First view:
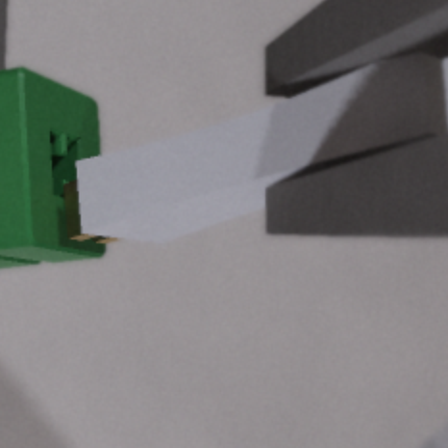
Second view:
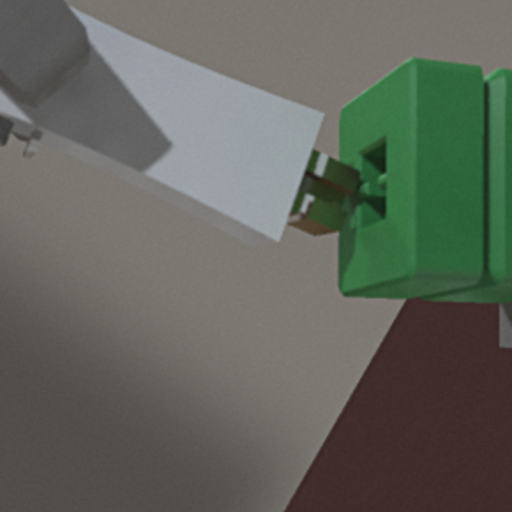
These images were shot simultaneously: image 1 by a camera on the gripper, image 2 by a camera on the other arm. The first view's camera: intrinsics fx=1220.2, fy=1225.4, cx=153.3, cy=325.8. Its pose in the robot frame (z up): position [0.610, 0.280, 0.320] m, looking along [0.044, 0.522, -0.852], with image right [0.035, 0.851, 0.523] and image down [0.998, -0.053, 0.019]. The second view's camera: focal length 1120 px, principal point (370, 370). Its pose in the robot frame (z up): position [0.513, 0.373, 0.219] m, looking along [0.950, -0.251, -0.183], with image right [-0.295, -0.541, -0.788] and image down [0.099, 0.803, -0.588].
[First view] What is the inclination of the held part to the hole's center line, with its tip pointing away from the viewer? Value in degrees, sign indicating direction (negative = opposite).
18
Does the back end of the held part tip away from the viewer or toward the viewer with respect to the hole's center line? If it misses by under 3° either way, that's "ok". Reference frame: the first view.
toward
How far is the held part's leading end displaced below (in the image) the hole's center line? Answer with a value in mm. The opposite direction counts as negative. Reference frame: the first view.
5
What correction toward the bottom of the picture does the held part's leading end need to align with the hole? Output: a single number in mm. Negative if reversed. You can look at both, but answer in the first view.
-5
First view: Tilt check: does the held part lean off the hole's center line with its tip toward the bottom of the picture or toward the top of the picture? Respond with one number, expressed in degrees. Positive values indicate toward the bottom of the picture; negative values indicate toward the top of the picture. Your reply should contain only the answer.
7
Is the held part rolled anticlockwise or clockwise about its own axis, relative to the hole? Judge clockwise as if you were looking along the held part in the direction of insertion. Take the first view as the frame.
clockwise
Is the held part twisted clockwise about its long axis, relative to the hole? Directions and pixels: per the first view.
yes
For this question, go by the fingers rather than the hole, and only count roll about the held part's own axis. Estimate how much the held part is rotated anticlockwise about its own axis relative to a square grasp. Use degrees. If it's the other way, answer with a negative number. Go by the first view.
-2
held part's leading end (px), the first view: (84, 214)
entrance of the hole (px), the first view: (67, 166)
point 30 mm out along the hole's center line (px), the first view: (362, 124)
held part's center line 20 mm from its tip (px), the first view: (240, 167)
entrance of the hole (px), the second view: (371, 185)
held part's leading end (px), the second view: (339, 205)
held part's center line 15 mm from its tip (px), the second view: (178, 132)
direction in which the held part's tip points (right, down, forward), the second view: [0.86, 0.33, 0.39]
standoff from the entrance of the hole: 1 mm
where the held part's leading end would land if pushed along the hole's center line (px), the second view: (351, 206)
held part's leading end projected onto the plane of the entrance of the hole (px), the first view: (74, 215)
